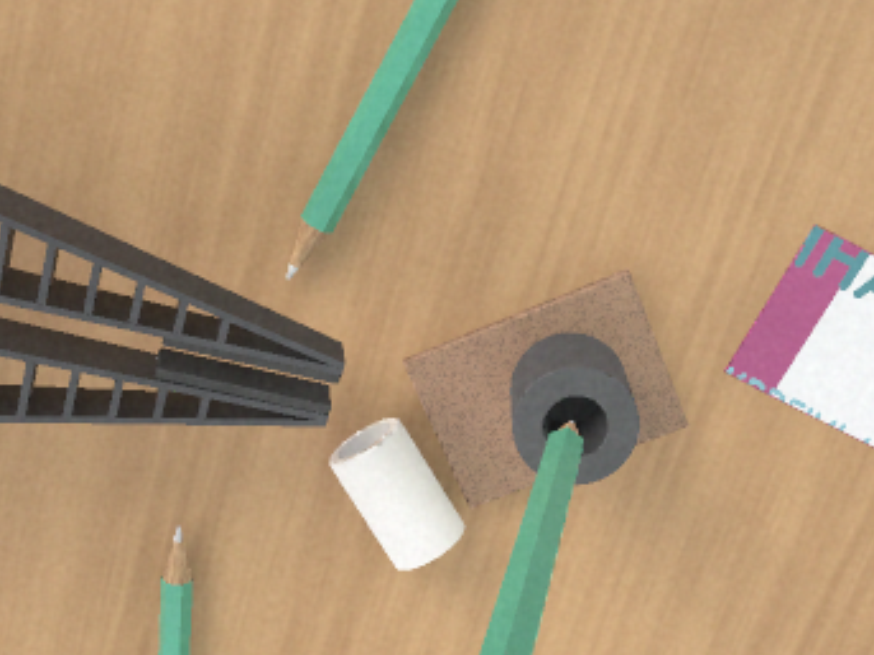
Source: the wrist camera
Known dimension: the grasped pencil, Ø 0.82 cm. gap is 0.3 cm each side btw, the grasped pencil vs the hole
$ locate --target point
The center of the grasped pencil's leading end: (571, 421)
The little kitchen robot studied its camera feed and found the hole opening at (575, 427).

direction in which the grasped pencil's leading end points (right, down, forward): [0.20, -0.35, 0.92]

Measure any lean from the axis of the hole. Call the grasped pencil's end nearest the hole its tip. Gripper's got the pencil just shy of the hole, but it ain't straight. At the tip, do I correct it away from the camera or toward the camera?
Toward

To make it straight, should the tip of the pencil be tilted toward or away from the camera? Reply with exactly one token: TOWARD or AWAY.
TOWARD
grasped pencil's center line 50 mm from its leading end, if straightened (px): (588, 516)
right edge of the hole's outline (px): (608, 421)
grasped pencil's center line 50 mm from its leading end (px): (546, 512)
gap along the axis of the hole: 2 mm
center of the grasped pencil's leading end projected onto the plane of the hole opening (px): (571, 418)

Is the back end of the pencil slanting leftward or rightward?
It slants leftward.
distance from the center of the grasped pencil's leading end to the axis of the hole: 2 mm
